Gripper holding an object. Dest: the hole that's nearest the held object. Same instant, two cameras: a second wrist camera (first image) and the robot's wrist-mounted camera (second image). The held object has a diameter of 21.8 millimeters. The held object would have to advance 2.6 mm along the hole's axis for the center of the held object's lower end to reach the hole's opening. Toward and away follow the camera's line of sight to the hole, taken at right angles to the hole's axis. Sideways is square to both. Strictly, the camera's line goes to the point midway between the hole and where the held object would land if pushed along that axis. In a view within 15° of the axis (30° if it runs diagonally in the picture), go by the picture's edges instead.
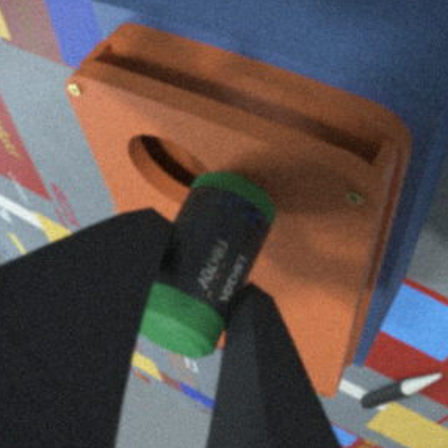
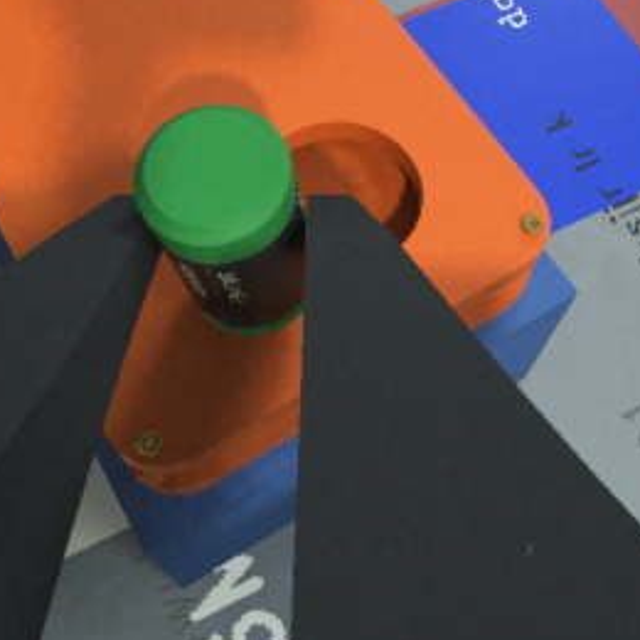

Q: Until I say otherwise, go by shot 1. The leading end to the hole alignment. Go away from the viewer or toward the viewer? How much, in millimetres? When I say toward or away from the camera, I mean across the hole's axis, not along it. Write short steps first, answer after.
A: Shot 1: leading end at x=238, y=194, hole at x=175, y=175
Shot 2: leading end at x=256, y=279, hole at x=338, y=192
Let g be the gap along the axis, d the offset away from shot 1's camera, and s the offset to the right in shot 1
s ≈ 16.2 mm
In shot 1 it looks -5.5 mm out along the axis: 0.9 g + 0.43 d - 0.02 s = -5.5
In shot 2 it looks -15.7 mm out along the axis: 0.5 g + 0.86 d - 0.13 s = -15.7
Solving: g = 2.5 mm, d = -17.3 mm
Answer: away, 17.3 mm

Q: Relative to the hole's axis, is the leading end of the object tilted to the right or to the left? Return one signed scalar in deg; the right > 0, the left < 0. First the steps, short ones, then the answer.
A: Leading end at x=238, y=194
30 mm back along its center line: x=186, y=298
If it were straight, that would be at x=173, y=292
The difference has a component of 13.7 px to the right
At about 4.38 px/mm, that's 13.7 / 4.38 = 3.1 mm
Its back end leans asin(3.1 / 30) = 6° that way, so its leading end points to the left
Answer: -6

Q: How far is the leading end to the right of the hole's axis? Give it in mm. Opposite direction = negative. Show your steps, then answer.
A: Leading end at x=238, y=194, hole at x=175, y=175
Gap along the axis ≈ 2.6 mm
Pushed straight in, it lands at x=243, y=186
Its miss has a component of 62.0 px to the right
Scale that way ≈ 3.83 px/mm
Offset = 62.0 / 3.83 = 16.2 mm
Answer: 16.2
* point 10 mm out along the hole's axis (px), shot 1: x=155, y=202
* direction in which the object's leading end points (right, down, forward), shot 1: [0.38, -0.84, 0.38]
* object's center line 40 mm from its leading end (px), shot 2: x=209, y=168
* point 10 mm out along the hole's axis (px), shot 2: x=339, y=164
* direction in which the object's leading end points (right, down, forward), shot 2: [0.10, 0.41, 0.91]
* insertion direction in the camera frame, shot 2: [0.00, 0.45, 0.89]
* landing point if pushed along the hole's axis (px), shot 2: x=257, y=285
